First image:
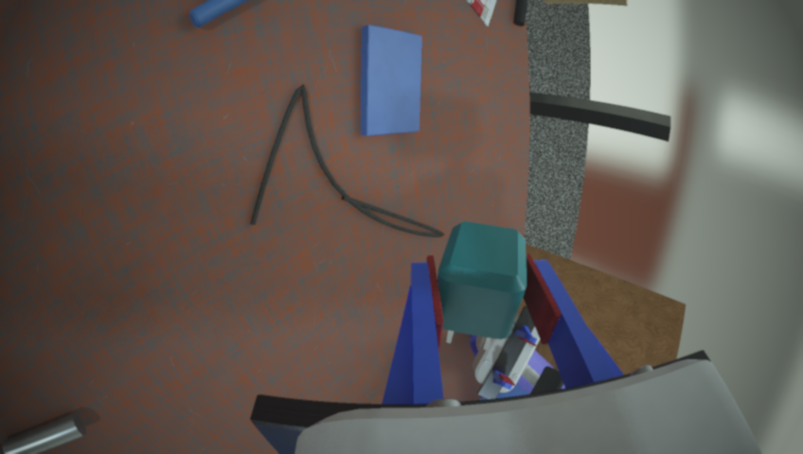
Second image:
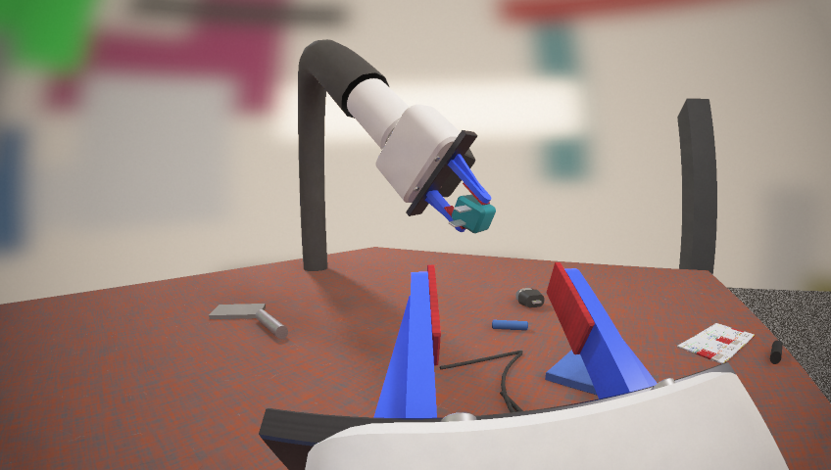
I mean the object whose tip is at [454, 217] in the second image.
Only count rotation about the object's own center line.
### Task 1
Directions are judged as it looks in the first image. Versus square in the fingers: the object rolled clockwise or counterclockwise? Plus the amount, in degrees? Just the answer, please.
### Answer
clockwise, 18°
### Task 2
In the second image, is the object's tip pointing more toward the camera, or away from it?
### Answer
toward
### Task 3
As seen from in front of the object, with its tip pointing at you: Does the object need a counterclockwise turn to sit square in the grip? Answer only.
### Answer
no
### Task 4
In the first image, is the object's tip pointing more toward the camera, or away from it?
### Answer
away
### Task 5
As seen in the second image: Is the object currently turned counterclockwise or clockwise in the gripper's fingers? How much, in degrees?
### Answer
counterclockwise, 18°
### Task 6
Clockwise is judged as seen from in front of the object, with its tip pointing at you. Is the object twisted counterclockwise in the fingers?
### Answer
yes
